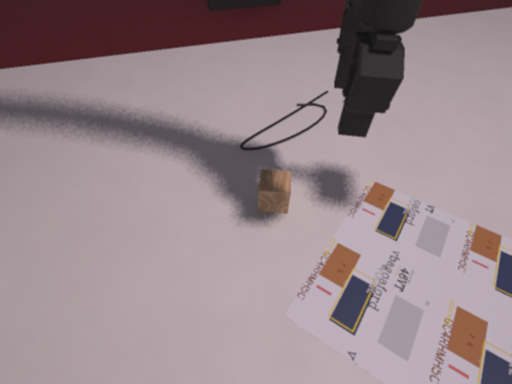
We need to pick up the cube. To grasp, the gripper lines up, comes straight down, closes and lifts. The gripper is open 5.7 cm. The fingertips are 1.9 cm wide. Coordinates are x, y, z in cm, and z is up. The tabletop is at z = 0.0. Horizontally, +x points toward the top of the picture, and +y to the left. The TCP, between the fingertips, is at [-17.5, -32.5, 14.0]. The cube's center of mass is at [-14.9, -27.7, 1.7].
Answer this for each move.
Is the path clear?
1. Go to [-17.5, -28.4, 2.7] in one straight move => No
